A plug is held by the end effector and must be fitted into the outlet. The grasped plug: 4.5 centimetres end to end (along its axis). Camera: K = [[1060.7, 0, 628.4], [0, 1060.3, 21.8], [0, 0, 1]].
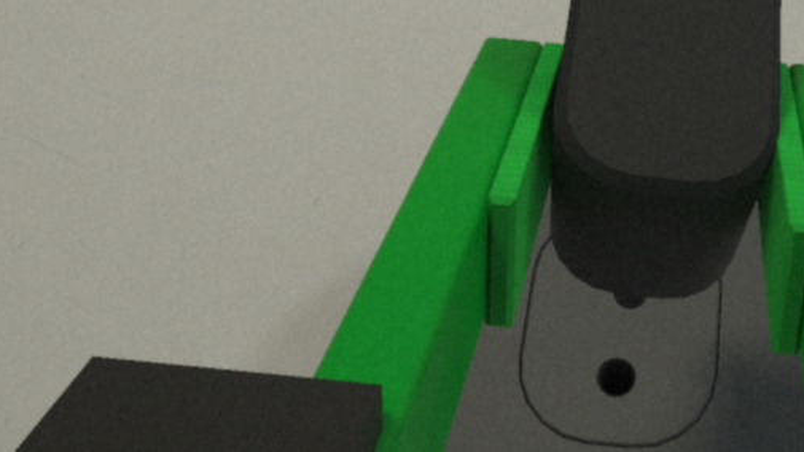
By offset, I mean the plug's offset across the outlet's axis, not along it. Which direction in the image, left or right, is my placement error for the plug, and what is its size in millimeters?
Right, 3.3 mm

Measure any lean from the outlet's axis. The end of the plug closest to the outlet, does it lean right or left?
It leans left.

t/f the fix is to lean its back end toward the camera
false

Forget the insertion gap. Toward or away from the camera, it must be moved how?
Away from the camera

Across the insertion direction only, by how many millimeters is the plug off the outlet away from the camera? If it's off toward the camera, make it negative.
-3.1 mm

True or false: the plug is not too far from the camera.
True
